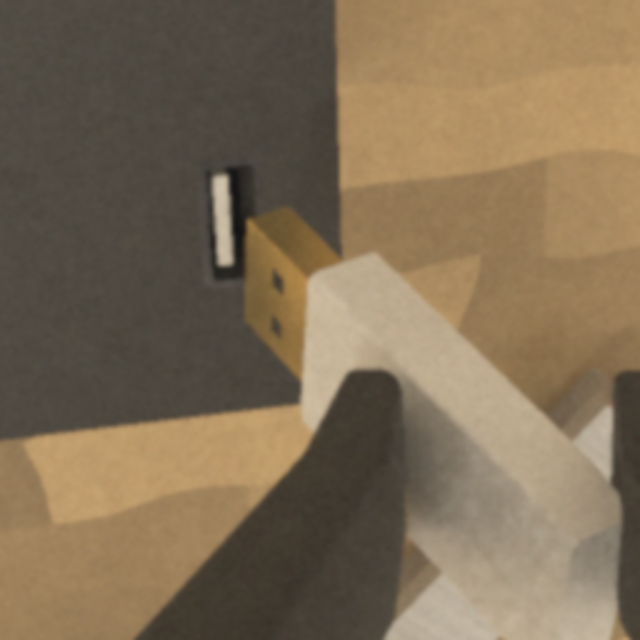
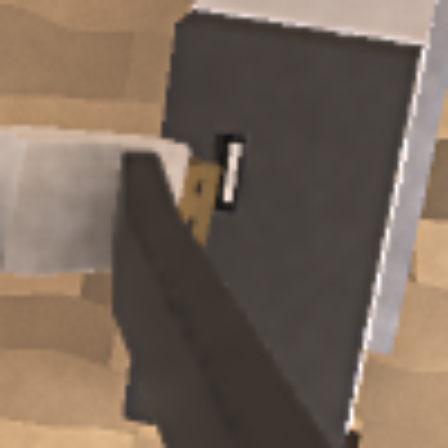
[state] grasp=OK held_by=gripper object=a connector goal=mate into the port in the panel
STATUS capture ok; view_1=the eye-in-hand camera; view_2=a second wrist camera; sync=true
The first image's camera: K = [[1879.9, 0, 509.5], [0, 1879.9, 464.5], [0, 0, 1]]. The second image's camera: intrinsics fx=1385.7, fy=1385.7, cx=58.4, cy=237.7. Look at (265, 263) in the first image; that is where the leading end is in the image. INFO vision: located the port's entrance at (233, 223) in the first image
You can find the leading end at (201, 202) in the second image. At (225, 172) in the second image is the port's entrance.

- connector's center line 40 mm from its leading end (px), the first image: (523, 528)
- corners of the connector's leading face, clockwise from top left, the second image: (197, 159), (223, 166), (205, 245), (180, 238)

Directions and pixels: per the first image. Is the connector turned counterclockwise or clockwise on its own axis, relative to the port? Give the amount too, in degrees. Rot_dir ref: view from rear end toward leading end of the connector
0°
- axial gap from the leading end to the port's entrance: 12 mm
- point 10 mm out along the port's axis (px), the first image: (249, 268)
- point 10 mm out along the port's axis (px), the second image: (213, 190)
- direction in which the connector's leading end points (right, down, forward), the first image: [-0.60, -0.60, 0.53]
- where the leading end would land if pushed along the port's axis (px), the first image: (244, 209)
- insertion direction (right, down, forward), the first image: [-0.27, -0.53, 0.80]

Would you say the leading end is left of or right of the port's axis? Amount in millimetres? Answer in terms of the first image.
right, 2 mm

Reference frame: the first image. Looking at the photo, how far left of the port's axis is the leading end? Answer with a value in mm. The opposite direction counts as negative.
-2
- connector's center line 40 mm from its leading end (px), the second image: (38, 201)
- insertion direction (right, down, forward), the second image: [0.28, -0.30, 0.91]

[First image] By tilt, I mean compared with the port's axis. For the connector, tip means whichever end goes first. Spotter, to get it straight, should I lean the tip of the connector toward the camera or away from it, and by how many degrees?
Away from the camera, 18°

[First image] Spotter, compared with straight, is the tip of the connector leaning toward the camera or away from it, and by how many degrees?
Toward the camera, 18°
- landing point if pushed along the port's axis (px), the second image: (216, 180)

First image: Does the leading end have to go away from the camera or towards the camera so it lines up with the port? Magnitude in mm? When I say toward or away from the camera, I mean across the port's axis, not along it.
away, 1 mm

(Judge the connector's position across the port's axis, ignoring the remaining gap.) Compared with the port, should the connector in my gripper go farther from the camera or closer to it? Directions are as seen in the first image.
It should go farther from the camera.

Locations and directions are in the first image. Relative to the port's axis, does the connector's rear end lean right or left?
right

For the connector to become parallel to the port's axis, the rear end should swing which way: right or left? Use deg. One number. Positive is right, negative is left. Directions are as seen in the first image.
-18
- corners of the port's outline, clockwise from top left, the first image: (205, 168), (254, 164), (260, 276), (212, 281)
